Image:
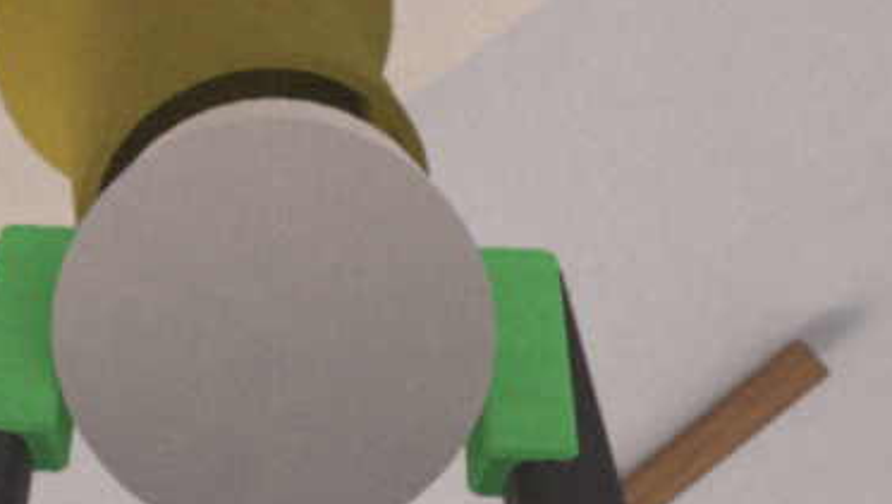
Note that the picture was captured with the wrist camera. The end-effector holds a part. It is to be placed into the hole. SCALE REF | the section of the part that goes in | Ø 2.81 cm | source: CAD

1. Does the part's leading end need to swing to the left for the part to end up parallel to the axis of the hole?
Yes
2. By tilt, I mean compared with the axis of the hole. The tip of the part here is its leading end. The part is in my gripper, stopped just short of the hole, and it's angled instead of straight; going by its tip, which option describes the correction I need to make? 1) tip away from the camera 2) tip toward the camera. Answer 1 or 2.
2
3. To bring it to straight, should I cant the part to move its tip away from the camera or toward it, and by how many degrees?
Tip toward the camera, 20°
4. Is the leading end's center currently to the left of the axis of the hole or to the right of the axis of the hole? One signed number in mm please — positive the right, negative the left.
0.9
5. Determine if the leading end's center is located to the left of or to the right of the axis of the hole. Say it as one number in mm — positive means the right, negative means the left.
0.9
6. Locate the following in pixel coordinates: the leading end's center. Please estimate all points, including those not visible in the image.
(276, 237)
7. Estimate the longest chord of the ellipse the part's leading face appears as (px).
265
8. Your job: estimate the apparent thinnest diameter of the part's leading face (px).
256
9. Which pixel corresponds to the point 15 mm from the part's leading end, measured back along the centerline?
(273, 296)
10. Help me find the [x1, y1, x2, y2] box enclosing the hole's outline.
[94, 68, 413, 345]
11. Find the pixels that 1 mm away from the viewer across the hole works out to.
9.5
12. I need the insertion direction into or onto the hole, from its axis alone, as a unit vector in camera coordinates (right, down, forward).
[-0.17, -0.40, 0.90]
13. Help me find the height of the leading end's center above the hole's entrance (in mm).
4.2
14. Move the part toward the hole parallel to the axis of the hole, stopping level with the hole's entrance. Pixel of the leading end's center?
(266, 210)
